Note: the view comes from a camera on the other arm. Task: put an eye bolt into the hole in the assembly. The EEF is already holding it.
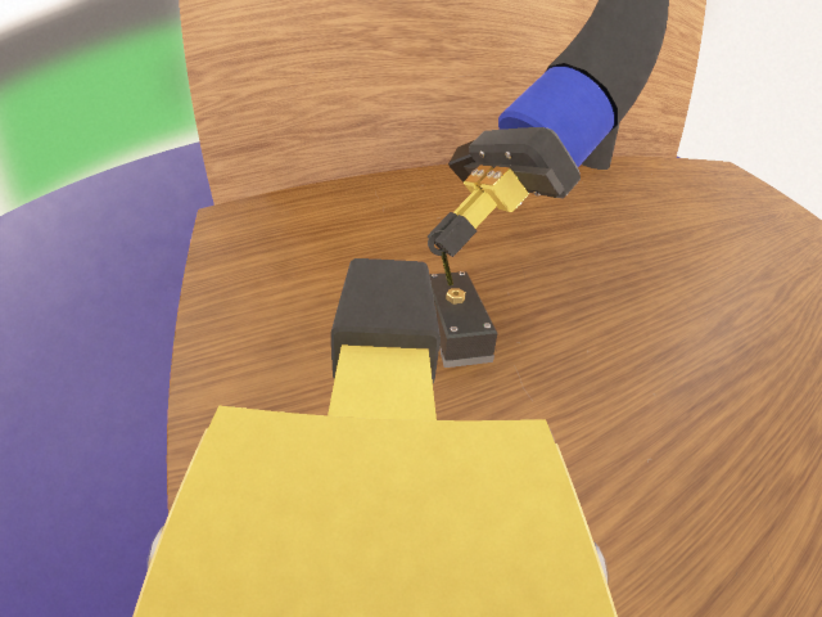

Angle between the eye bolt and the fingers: 61°
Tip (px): [450, 284]
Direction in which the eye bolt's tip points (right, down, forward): [0.25, 0.86, 0.44]
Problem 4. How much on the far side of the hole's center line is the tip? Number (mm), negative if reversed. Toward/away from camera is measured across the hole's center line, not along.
5.7
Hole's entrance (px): [456, 292]
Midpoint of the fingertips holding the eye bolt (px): [439, 246]
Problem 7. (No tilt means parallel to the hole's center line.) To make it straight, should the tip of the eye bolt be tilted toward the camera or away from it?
The tip should be tilted 7° away from the camera.
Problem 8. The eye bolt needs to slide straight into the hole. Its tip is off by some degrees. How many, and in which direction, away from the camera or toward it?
7 degrees, toward the camera.
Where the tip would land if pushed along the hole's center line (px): [450, 287]
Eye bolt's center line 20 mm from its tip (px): [444, 257]
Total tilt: 17°
